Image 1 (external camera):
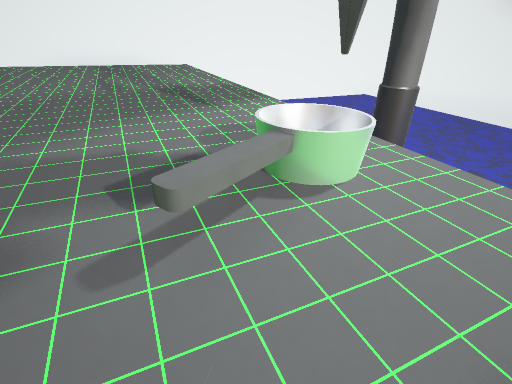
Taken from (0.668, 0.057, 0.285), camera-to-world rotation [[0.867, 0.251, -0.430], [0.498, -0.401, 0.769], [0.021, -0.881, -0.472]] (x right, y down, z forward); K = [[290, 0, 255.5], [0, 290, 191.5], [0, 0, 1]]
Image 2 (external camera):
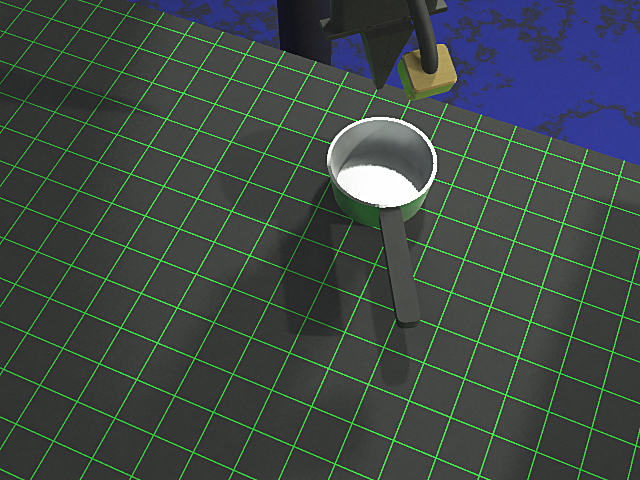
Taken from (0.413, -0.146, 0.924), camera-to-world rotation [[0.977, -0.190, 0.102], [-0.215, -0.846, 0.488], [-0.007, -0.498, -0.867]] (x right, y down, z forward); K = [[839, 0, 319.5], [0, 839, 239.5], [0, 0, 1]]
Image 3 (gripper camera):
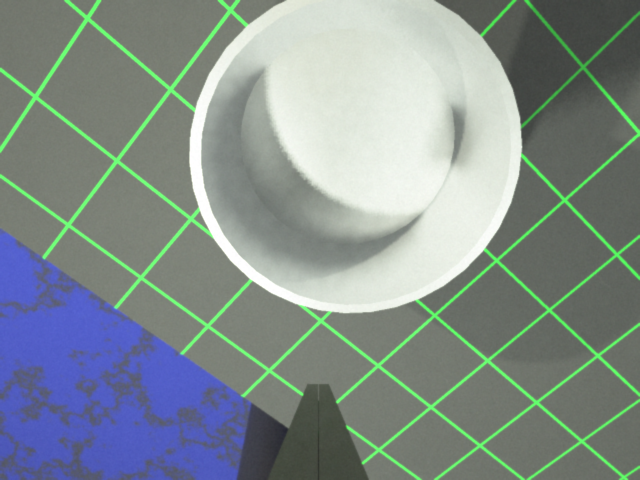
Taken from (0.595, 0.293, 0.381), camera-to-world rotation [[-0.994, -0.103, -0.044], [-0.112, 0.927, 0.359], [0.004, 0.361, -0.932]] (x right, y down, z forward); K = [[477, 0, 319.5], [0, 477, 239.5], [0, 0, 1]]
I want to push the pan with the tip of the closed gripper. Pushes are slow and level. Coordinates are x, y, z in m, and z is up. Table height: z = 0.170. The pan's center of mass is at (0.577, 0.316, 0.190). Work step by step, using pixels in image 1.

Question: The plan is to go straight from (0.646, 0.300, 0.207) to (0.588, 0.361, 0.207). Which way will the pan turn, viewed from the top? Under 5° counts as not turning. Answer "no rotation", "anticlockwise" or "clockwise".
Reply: Center of mass: (305, 148)
Path: (380, 149) to (332, 122)
Looking along the push, its line passes 0.038 m right of the center of mass.
Pushing on the right turns it counterclockwise.
Answer: anticlockwise
